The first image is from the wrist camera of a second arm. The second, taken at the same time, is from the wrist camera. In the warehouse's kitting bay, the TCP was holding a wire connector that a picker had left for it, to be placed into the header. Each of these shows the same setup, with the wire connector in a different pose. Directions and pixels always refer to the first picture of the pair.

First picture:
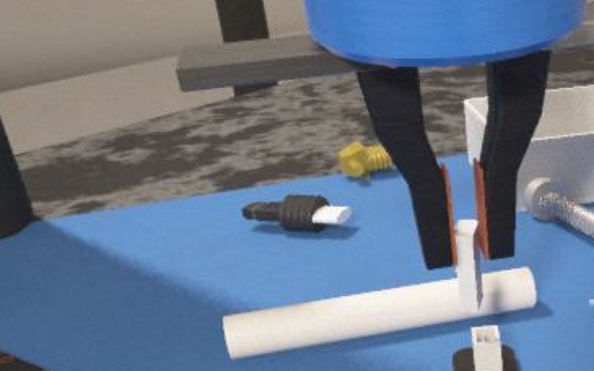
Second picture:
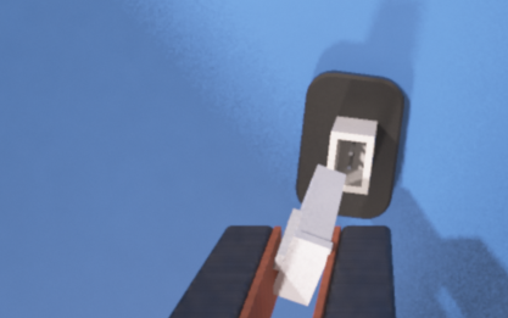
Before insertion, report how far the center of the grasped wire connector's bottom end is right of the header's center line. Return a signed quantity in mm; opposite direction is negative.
-3.5
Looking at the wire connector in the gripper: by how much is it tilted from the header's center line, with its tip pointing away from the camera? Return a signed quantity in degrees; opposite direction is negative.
7
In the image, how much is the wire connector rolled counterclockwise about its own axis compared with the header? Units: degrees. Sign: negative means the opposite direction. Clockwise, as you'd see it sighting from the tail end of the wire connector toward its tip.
-14
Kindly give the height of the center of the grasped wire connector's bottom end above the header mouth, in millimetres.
11.9 mm

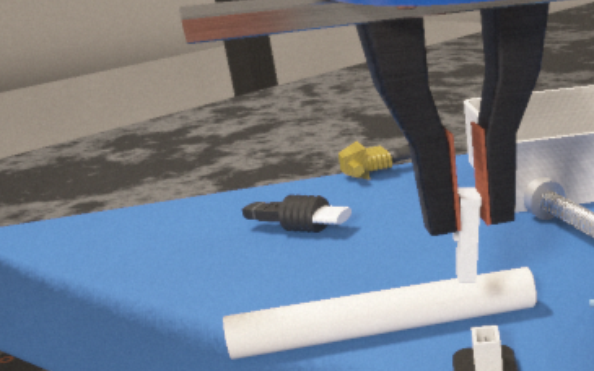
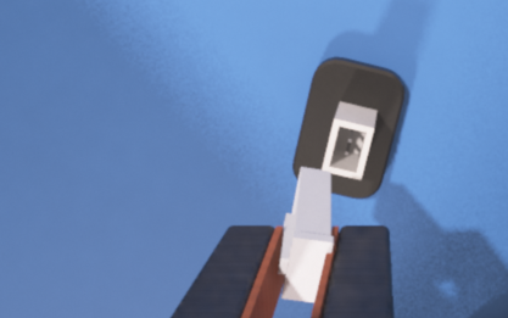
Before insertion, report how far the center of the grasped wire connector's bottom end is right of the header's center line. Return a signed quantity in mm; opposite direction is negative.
-4.7
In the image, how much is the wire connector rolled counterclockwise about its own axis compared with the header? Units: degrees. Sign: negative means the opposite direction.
2
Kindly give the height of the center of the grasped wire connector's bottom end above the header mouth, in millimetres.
21.2 mm

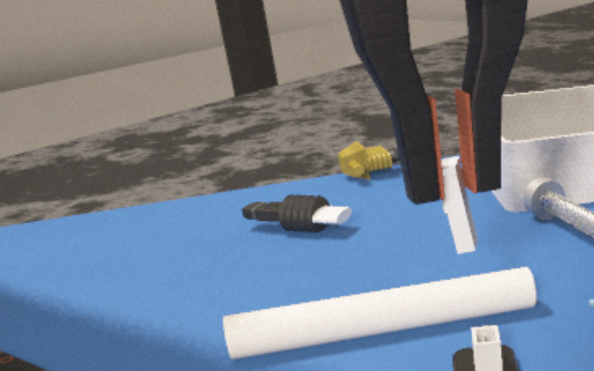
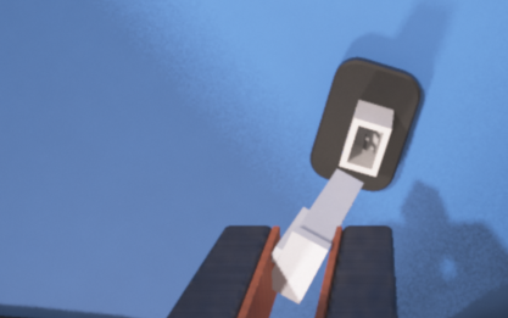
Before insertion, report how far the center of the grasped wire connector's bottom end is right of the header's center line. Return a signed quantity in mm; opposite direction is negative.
-3.2
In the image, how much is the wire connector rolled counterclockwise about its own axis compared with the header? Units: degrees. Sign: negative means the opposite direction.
-9
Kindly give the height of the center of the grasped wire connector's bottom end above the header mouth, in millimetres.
29.7 mm

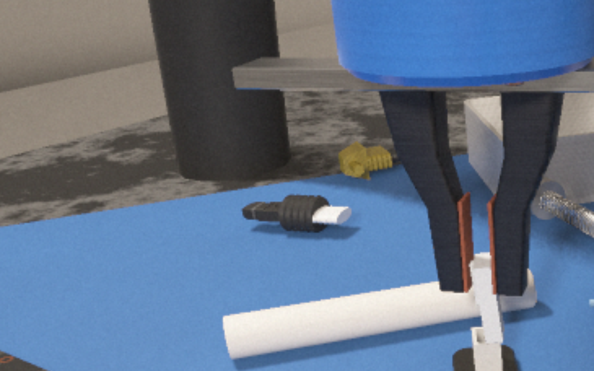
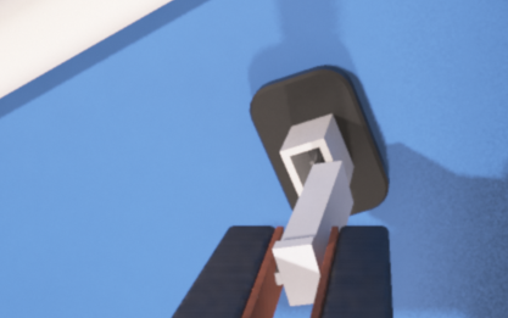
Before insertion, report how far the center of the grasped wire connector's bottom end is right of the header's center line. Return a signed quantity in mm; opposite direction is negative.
3.1
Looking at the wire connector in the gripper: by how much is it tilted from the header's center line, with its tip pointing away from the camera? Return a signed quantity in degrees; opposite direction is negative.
3
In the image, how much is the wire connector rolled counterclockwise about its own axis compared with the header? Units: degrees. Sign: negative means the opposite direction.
-8
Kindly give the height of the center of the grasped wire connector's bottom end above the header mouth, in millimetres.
0.5 mm
